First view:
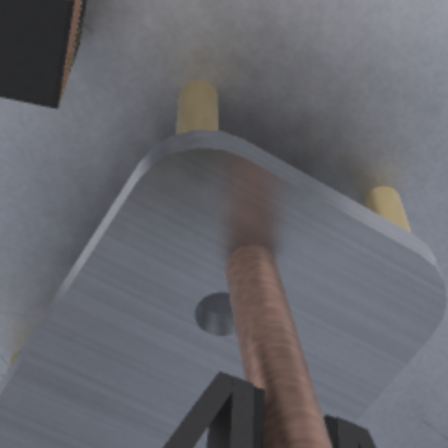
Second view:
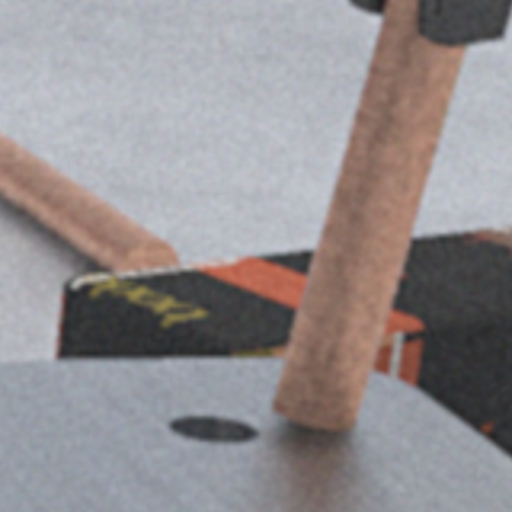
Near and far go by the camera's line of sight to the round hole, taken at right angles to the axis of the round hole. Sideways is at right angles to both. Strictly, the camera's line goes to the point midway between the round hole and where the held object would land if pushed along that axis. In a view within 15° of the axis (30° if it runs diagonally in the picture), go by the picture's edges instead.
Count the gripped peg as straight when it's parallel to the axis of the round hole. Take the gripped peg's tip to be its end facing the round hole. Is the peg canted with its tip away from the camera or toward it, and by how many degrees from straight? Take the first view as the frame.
Tip away from the camera, 8°

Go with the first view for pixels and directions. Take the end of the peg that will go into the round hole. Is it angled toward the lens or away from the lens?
Away from the lens

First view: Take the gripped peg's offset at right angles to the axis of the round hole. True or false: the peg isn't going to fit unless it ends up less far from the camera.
False

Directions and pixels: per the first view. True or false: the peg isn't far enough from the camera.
True

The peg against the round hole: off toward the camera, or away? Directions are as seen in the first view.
toward the camera

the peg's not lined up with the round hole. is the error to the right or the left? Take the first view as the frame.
to the right

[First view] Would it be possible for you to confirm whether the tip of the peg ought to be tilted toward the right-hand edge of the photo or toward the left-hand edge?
It ought to be tilted toward the right-hand edge.

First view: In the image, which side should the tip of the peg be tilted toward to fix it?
Right
